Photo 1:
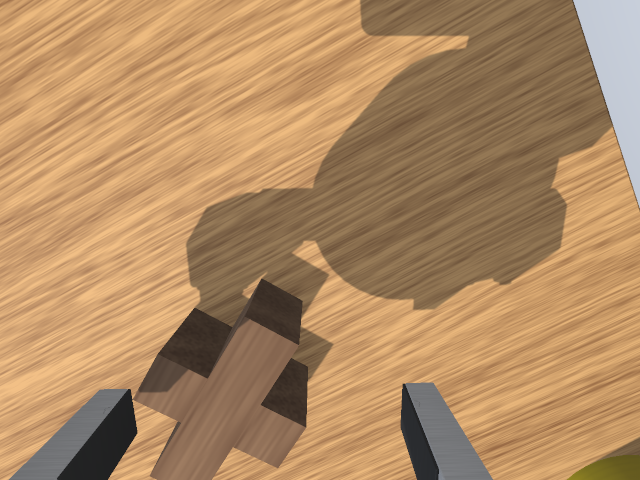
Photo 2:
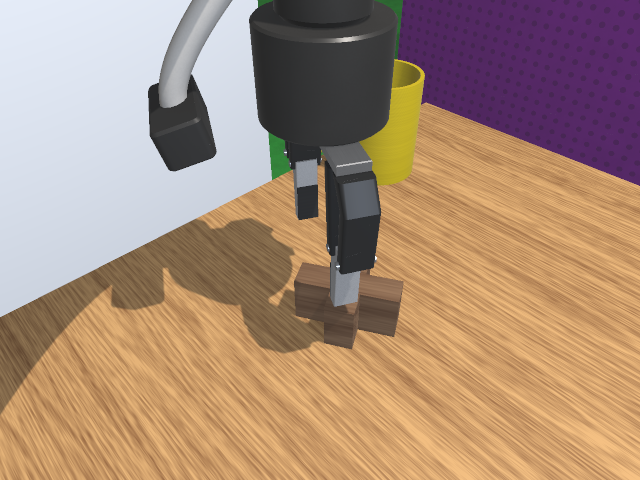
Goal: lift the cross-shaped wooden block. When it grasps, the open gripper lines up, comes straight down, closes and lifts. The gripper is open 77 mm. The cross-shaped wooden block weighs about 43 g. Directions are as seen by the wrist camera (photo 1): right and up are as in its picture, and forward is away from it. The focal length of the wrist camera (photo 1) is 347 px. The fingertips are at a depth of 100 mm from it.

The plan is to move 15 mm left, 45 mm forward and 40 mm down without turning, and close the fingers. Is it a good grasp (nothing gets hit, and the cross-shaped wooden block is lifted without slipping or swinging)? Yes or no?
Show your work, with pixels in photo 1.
Open fingertips: (154, 454) and (339, 450)
Their height above the table: 13 mm
Way in: clear.
The fingers overlap it by 22 mm from their tips.
They meet a corner or a slope.
That's too steep for friction to hold.
Answer: No

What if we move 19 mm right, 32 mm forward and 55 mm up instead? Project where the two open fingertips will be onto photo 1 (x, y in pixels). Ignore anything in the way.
(230, 224) and (432, 221)

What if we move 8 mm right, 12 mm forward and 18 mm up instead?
(179, 336) and (416, 332)
